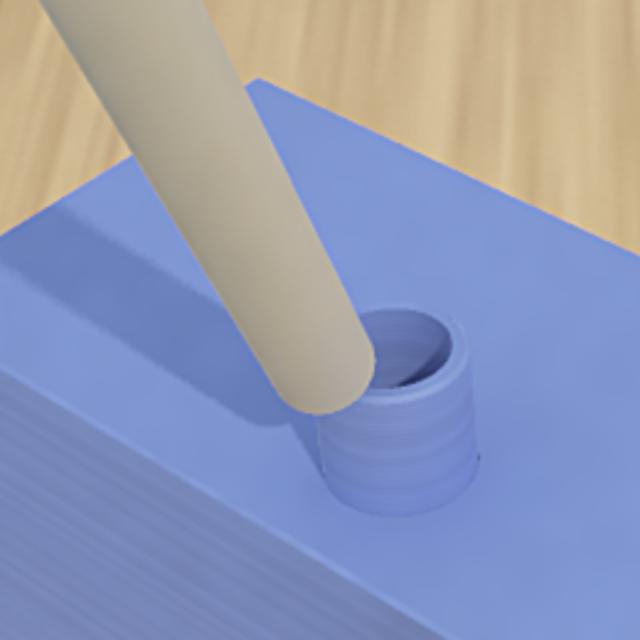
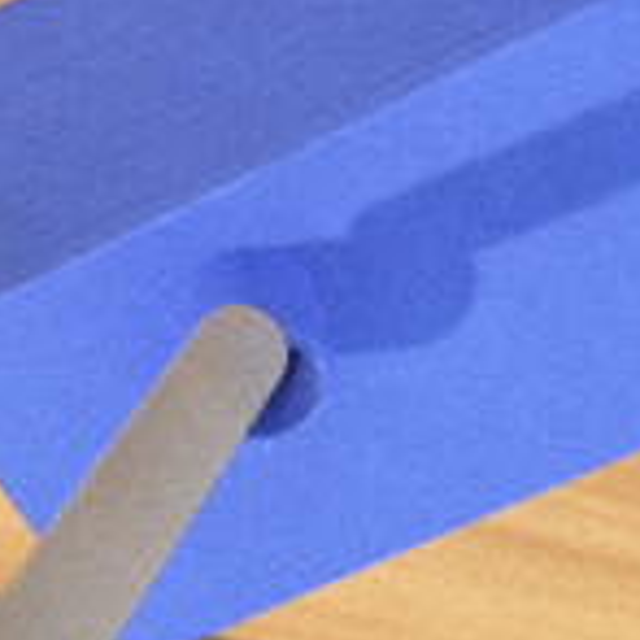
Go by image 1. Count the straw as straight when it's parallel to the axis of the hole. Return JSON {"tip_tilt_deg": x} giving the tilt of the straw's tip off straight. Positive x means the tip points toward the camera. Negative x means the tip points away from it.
{"tip_tilt_deg": -25}
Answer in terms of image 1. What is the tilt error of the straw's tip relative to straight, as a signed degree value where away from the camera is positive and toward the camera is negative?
+25°
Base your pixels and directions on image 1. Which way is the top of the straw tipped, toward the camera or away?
toward
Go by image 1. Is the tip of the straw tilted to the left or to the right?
The tip is tilted to the right.
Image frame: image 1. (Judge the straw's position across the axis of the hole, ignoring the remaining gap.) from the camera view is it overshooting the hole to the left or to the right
to the left
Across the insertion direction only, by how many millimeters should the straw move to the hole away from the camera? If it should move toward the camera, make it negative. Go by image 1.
+3.5 mm
